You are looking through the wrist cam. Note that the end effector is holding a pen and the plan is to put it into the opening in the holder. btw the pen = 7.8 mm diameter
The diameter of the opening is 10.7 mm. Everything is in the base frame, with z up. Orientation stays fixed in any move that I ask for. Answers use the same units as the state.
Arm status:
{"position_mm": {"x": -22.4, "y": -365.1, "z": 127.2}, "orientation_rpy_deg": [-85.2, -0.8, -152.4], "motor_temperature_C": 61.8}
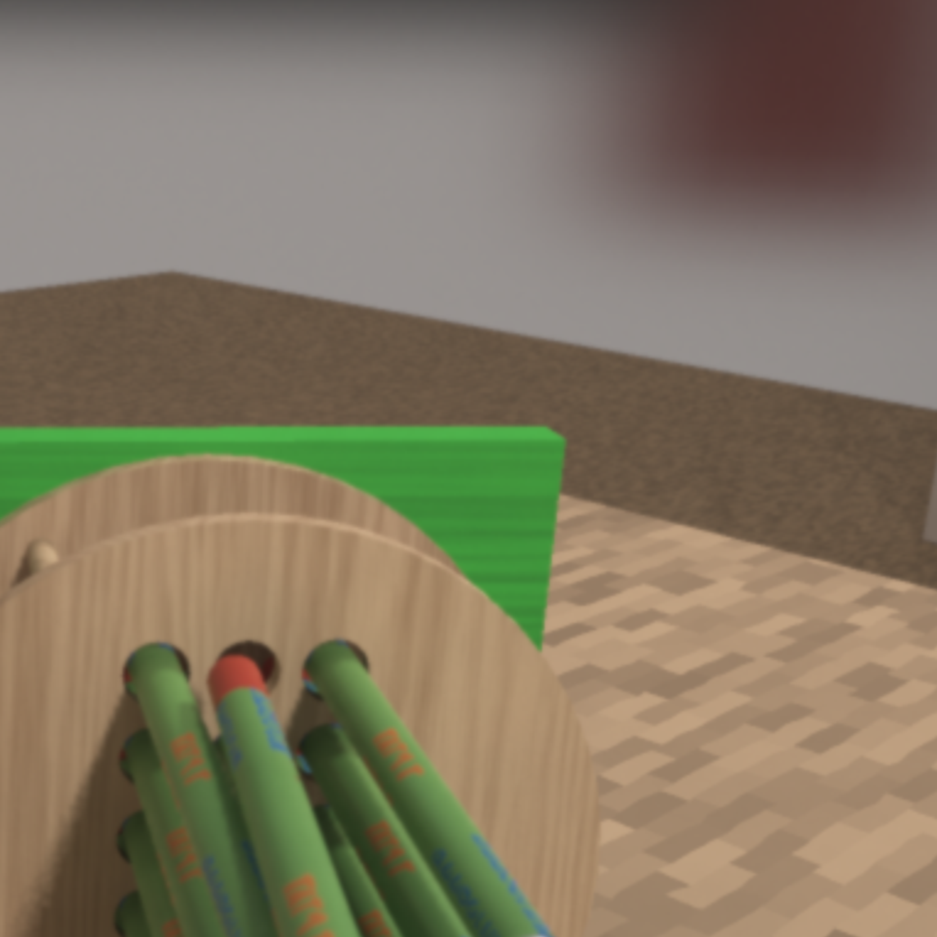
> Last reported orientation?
[-85.2, -0.8, -152.4]
